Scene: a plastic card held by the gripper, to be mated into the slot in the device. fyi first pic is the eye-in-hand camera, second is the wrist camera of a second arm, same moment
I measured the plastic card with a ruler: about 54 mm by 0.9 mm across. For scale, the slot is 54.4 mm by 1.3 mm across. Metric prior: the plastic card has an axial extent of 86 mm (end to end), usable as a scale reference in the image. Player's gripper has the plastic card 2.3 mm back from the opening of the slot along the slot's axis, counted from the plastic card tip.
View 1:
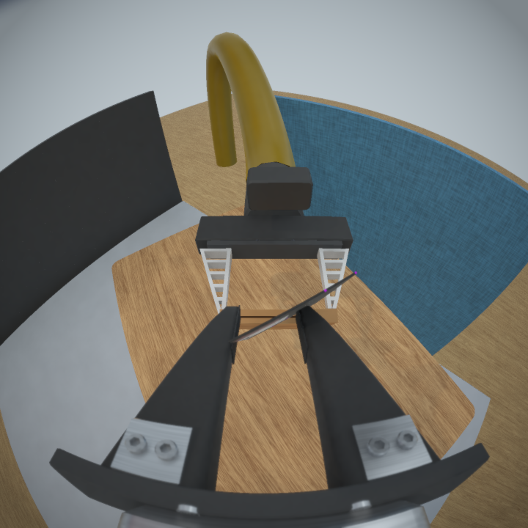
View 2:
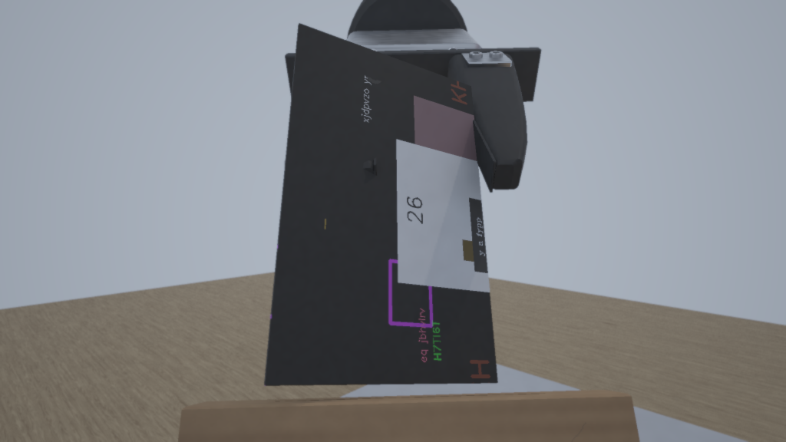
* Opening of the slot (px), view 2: (410, 397)
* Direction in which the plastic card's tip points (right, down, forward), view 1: [0.02, 0.28, 0.96]

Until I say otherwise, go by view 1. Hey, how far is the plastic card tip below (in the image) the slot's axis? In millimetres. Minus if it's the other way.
+2.9

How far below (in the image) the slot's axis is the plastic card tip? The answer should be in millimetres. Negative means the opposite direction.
+2.9
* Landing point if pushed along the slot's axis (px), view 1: (282, 321)
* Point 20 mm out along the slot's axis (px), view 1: (280, 312)

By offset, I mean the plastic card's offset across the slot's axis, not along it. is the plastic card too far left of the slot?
no

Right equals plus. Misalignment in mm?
2.7 mm
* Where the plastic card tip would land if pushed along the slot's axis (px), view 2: (396, 396)
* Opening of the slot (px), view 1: (278, 317)

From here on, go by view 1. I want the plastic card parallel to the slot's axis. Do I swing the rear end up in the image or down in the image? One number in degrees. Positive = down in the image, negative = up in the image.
-3
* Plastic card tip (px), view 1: (282, 320)
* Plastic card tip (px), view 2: (396, 384)
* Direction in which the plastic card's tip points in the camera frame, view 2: [0.01, 0.93, -0.36]
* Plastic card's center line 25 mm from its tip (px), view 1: (285, 318)

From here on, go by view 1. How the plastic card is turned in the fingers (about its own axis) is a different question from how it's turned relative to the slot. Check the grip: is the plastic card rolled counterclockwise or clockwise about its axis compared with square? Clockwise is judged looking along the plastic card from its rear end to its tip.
Counterclockwise

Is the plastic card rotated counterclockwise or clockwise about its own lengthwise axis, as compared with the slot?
Counterclockwise

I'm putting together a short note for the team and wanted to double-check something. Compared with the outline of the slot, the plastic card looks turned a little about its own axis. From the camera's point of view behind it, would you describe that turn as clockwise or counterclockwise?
Counterclockwise

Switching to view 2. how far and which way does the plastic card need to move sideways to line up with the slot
2.8 mm right

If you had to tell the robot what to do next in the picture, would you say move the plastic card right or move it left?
I'd say move it right.
